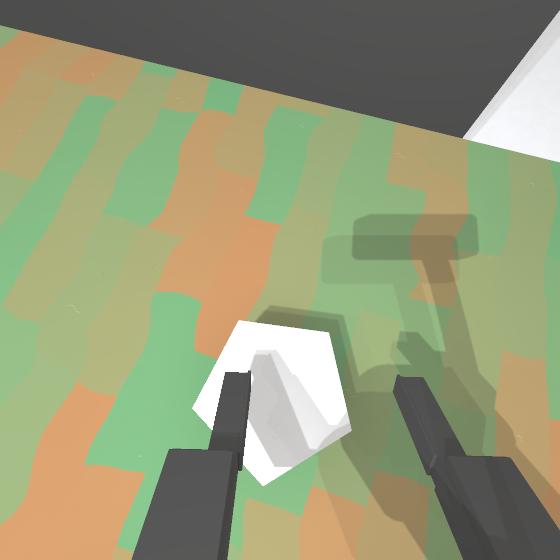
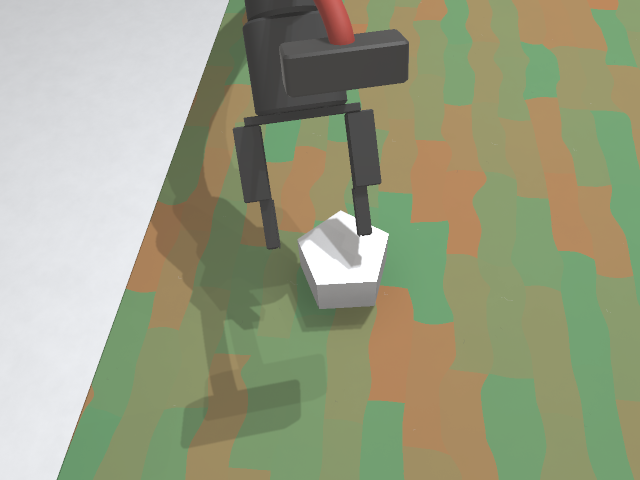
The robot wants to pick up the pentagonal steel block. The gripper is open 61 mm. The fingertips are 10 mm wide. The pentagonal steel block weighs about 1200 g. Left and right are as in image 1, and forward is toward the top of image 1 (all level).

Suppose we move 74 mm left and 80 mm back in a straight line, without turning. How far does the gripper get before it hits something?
All the way
